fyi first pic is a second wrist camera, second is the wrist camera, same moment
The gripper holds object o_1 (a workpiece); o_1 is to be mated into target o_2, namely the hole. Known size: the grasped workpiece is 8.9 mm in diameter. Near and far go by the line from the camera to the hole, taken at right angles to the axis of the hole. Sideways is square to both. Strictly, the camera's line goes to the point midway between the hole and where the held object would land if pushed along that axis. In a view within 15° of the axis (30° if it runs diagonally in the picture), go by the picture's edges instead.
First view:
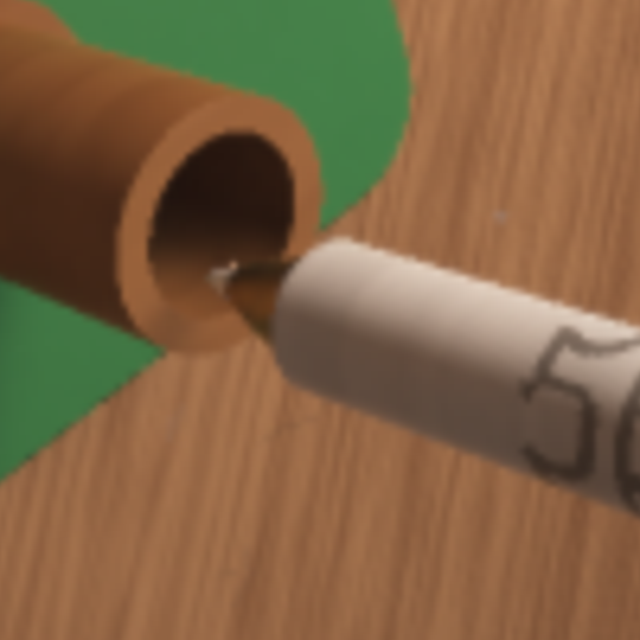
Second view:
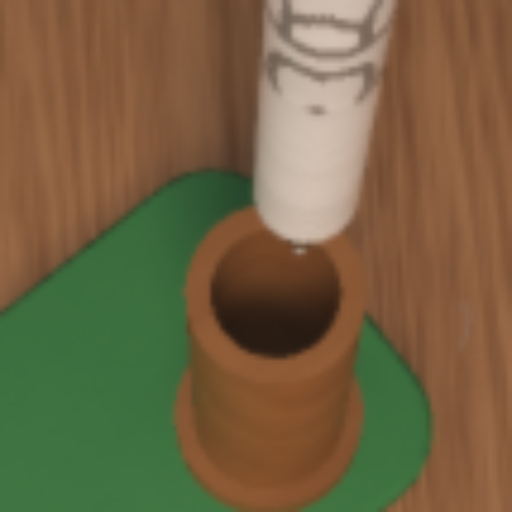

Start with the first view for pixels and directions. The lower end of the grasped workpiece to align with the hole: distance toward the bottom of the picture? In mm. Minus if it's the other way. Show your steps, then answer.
Leading end at [214, 276], hole at [224, 224]
Gap along the axis ≈ 2.7 mm
Pushed straight in, it lands at [188, 267]
Its miss has a component of 52.8 px toward the bottom of the picture
Scale that way ≈ 16.48 px/mm
Offset = 52.8 / 16.48 = 3.2 mm
Final answer: -3.2
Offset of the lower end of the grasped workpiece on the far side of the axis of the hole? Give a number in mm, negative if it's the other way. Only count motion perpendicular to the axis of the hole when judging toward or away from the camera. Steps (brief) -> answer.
The first view: leading end at [214, 276], hole at [224, 224]
The second view: leading end at [299, 248], hole at [275, 293]
Let g be the gap along the axis, d the offset away from the first view's camera, and s the offset downward in the first view
s ≈ 3.2 mm
In the first view it looks 0.6 mm out along the axis: 0.66 g + 0.75 d - 0.01 s = 0.6
In the second view it looks 1.9 mm across the axis (right is positive): -0.99 d + 0.13 s = 1.9
Solving: g = 2.7 mm, d = -1.5 mm
Final answer: -1.5
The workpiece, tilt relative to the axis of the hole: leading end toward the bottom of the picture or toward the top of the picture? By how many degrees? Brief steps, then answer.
Leading end at [214, 276]
30 mm back along its center line: [549, 390]
If it were straight, that would be at [551, 407]
The difference has a component of 15.4 px toward the top of the picture
At about 19.62 px/mm, that's 15.4 / 19.62 = 0.8 mm
Its rear end leans asin(0.8 / 30) = 2° that way, so its leading end points toward the bottom of the picture
Final answer: down, 2°
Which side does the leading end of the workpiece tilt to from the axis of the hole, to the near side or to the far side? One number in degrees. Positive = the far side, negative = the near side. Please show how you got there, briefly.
Leading end at [214, 276]
30 mm back along its center line: [549, 390]
If it were straight, that would be at [551, 407]
The difference has a component of 7.1 px to the near side
At about 11.66 px/mm, that's 7.1 / 11.66 = 0.6 mm
Its rear end leans asin(0.6 / 30) = 1° that way, so its leading end points to the far side
Final answer: 1
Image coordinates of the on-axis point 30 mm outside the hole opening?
[552, 342]
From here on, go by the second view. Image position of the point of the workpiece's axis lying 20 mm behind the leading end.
[313, 136]
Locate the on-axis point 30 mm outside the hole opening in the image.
[286, 114]
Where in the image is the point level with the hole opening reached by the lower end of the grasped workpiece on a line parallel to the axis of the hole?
[297, 262]
